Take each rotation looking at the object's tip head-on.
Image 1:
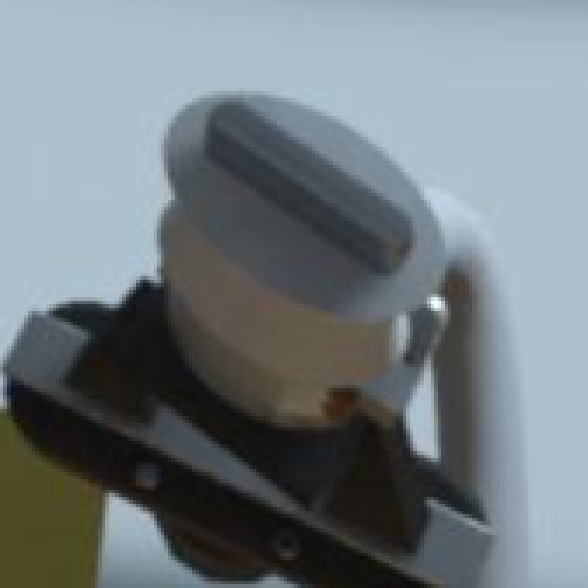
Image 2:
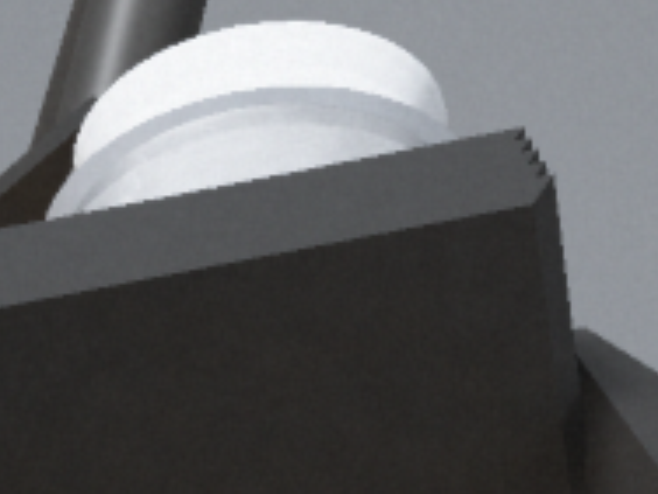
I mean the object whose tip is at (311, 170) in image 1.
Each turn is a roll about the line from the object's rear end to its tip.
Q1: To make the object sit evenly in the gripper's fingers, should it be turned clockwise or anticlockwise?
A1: anticlockwise
